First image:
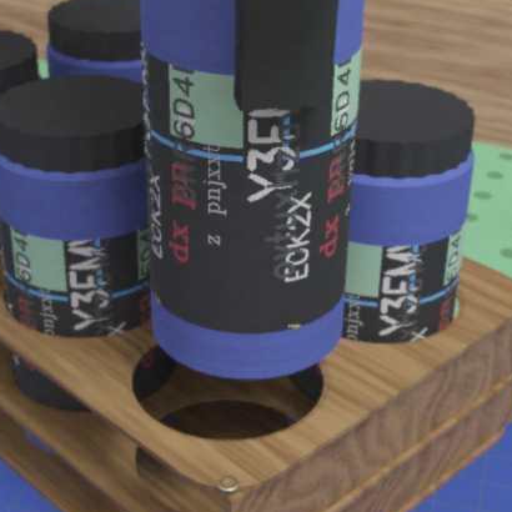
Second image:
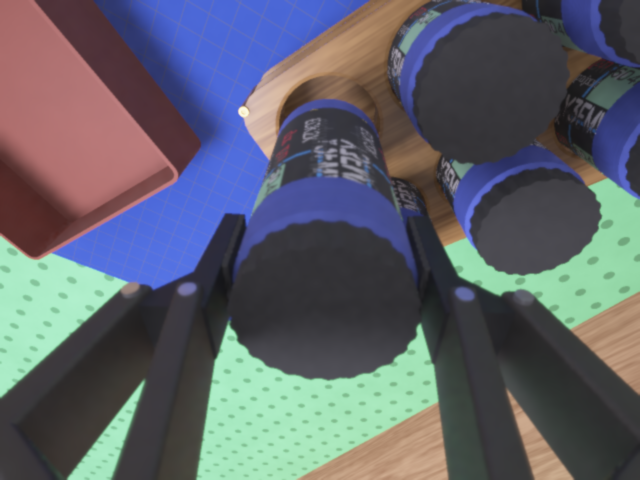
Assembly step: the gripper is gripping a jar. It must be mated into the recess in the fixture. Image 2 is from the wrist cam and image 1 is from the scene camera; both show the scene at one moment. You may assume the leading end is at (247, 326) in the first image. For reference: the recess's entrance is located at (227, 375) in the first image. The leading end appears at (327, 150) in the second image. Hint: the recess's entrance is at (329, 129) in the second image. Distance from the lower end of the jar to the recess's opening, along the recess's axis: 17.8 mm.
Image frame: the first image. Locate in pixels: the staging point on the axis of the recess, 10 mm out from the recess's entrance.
(228, 349)

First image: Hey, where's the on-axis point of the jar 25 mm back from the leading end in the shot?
(248, 255)

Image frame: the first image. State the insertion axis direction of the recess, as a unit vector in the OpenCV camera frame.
[-0.01, 0.88, 0.48]

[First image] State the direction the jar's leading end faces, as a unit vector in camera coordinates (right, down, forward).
[-0.01, 0.88, 0.48]

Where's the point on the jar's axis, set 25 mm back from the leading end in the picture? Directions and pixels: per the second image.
(327, 169)

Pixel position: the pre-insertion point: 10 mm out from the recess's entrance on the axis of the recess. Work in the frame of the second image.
(329, 135)

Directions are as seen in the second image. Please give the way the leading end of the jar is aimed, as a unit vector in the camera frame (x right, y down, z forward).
[0.03, -0.57, 0.82]

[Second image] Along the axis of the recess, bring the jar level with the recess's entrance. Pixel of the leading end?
(327, 138)

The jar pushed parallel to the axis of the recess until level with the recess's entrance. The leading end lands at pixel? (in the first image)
(246, 374)

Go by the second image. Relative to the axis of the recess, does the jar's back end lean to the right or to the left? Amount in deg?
left, 0.2°

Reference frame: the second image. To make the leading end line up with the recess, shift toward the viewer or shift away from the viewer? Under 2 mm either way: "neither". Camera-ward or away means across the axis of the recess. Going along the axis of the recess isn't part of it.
toward

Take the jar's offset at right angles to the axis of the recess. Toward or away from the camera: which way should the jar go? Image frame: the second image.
Toward the camera

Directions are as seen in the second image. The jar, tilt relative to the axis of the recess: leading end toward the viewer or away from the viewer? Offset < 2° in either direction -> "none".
none

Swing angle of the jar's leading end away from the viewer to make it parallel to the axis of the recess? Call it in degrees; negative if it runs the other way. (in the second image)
-0.2
